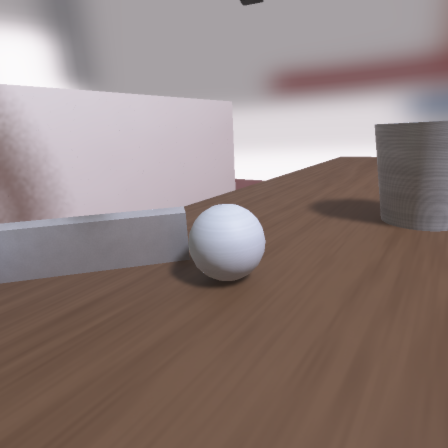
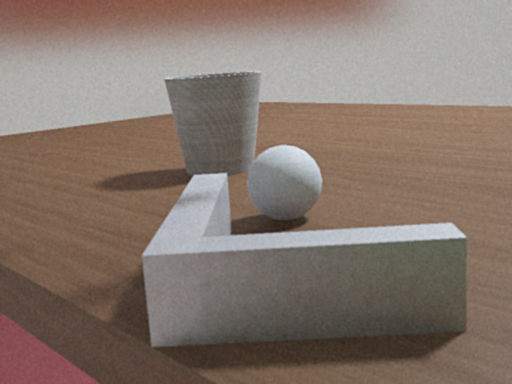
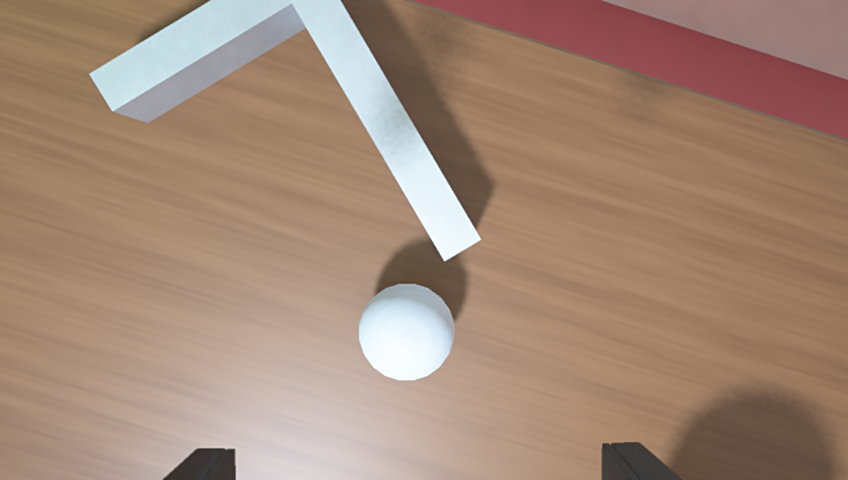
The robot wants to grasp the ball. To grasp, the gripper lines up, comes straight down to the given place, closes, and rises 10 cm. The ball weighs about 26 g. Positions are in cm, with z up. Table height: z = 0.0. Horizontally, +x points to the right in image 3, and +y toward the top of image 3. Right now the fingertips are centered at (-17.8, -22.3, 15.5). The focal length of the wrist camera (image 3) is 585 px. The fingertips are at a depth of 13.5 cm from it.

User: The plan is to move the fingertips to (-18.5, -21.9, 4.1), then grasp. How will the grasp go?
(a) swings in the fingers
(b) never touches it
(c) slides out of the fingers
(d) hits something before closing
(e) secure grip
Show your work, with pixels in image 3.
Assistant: Open fingertips: (304, 343) and (502, 340)
Their height above the table: 4.1 cm
Way in: clear.
The fingers overlap it by 0.3 cm from their tips.
They meet a corner or a slope.
That's too steep for friction to hold.
Answer: c

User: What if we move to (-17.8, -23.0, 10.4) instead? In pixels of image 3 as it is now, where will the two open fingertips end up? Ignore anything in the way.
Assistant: (286, 422) and (550, 419)

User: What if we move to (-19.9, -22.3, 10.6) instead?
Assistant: (218, 404) and (486, 400)

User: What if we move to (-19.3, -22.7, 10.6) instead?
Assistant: (237, 415) and (505, 411)
